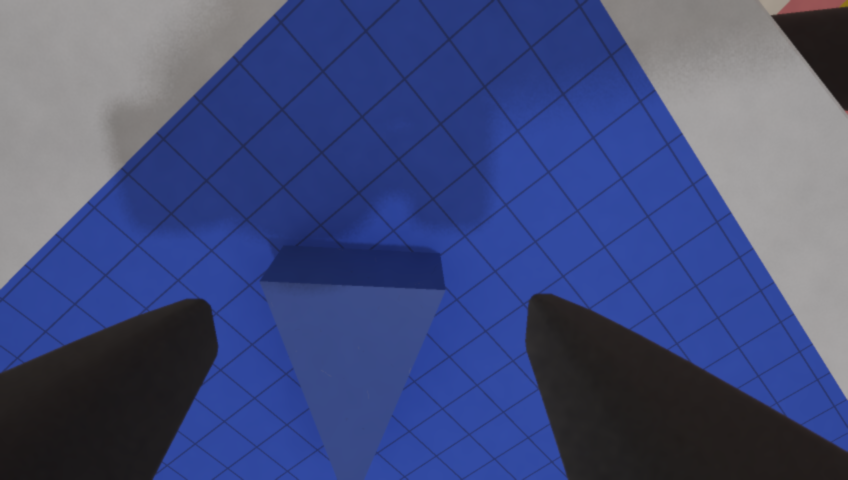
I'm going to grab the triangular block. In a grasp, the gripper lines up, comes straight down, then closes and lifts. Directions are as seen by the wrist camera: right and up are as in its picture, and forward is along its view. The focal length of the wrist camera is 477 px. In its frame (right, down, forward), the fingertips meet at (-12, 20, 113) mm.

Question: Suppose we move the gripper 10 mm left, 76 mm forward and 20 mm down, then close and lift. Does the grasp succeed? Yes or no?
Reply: Yes

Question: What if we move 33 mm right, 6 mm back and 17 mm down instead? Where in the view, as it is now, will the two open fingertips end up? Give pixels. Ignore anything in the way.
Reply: (350, 405) and (676, 399)

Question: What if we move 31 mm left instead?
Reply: (82, 326) and (396, 321)

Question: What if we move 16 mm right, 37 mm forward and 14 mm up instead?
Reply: (319, 260) and (552, 257)

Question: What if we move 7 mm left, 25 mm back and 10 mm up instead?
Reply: (116, 297) and (518, 291)

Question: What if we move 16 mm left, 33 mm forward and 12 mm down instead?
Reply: (210, 346) and (451, 342)

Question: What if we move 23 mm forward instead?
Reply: (250, 312) and (509, 308)

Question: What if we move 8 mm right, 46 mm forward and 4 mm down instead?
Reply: (300, 312) and (521, 308)
